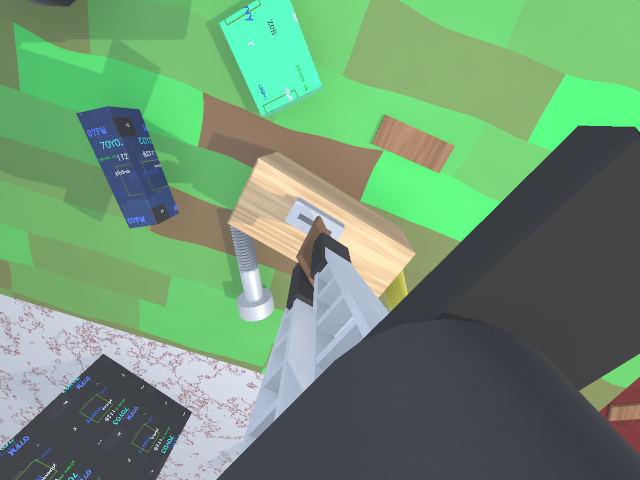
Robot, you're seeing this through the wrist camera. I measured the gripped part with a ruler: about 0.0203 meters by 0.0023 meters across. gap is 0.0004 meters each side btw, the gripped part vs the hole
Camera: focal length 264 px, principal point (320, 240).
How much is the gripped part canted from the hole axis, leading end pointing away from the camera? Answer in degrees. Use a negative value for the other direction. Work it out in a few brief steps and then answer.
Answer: If it were straight, the gripped part would be seen about 21° from end-on
It's seen about 20° from end-on
Its tail end leans 21 - 20 = 1° nearer to the camera, so its leading end points further from the camera
Answer: +1
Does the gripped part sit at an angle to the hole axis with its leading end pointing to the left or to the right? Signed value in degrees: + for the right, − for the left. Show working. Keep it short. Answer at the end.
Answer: Leading end at (326, 231)
50 mm back along its center line: (313, 274)
If it were straight, that would be at (318, 278)
The difference has a component of 6.2 px to the left
At about 2.63 px/mm, that's 6.2 / 2.63 = 2.4 mm
Its tail end leans asin(2.4 / 50) = 3° that way, so its leading end points to the right
Answer: +3
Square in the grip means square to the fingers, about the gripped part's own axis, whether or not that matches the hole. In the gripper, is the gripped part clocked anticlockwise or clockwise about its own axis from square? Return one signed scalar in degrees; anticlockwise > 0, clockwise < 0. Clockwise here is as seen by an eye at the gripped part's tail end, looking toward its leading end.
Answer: -28
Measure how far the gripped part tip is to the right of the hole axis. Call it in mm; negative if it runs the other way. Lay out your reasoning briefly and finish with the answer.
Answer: Leading end at (326, 231), hole at (314, 225)
Gap along the axis ≈ 7.4 mm
Pushed straight in, it lands at (327, 227)
Its miss has a component of 12.7 px to the right
Scale that way ≈ 1.72 px/mm
Offset = 12.7 / 1.72 = 7.4 mm
Answer: +7.4
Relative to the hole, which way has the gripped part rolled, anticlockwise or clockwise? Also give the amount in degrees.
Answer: 32° clockwise
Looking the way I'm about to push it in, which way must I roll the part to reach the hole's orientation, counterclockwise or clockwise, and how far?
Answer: Counterclockwise, 32°.
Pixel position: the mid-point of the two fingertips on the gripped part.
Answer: (320, 259)
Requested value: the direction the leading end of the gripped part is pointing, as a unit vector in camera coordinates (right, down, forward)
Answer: [0.12, -0.35, 0.93]
